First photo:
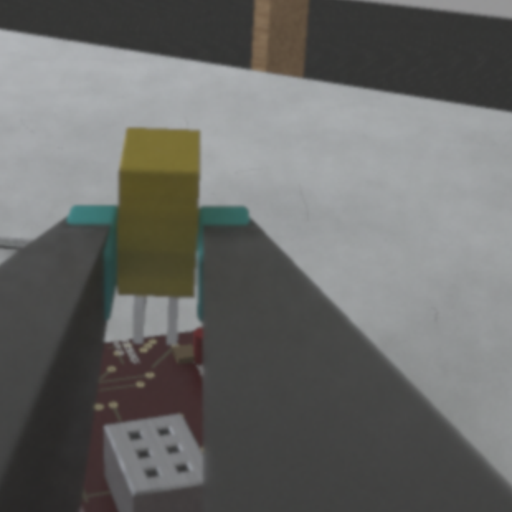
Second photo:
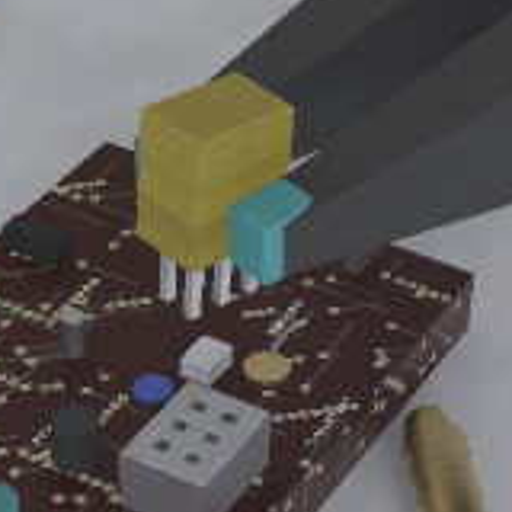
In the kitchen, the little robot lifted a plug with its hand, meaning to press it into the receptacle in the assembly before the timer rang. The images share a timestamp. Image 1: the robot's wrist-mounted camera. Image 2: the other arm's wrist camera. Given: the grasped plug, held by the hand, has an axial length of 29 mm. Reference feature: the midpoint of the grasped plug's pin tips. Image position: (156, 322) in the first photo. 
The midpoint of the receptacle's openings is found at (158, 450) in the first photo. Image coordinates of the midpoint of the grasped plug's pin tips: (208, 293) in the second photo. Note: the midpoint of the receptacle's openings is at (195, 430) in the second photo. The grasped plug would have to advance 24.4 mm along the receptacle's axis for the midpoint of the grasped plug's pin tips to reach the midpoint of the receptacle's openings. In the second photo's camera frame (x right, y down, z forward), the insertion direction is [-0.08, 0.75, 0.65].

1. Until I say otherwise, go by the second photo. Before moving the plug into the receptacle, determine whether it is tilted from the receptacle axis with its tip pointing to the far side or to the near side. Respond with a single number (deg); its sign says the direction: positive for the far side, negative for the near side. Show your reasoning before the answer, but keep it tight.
Tip at (208, 293)
20 mm back along its center line: (214, 167)
If it were straight, that would be at (210, 170)
The difference has a component of 3.5 px to the far side
At about 4.36 px/mm, that's 3.5 / 4.36 = 0.8 mm
Its upper end leans asin(0.8 / 20) = 2° that way, so its tip points to the near side
Final answer: -2
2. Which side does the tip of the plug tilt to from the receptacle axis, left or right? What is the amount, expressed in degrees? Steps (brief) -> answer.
Tip at (208, 293)
20 mm back along its center line: (214, 167)
If it were straight, that would be at (210, 170)
The difference has a component of 4.4 px right
At about 7.74 px/mm, that's 4.4 / 7.74 = 0.6 mm
Its upper end leans asin(0.6 / 20) = 2° that way, so its tip points left
Final answer: 2° left
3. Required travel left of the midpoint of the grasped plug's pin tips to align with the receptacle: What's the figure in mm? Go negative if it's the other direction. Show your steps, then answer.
Tip at (208, 293), receptacle at (195, 430)
Gap along the axis ≈ 24.4 mm
Pushed straight in, it lands at (205, 429)
Its miss has a component of 9.8 px right
Scale that way ≈ 7.05 px/mm
Offset = 9.8 / 7.05 = 1.4 mm
Final answer: 1.4
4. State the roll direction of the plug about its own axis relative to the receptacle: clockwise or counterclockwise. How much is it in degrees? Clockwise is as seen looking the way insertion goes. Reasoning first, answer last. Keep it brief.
Across its tip, its midline runs from (175, 308) to (240, 278)
Matched to the receptacle, that would run from (185, 313) to (229, 273)
So it's rolled about 19° clockwise
Final answer: 19° clockwise
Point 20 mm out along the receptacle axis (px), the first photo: (161, 344)
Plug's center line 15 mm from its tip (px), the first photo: (158, 236)
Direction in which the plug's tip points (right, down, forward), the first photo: [-0.02, 0.91, 0.41]
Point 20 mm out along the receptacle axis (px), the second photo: (197, 319)
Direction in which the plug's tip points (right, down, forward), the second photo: [-0.10, 0.78, 0.62]
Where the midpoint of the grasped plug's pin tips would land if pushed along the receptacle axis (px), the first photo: (153, 454)
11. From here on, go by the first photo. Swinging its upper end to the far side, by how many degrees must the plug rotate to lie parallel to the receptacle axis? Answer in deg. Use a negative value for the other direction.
3
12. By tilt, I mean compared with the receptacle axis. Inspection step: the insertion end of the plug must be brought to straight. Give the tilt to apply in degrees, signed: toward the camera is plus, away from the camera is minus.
3°
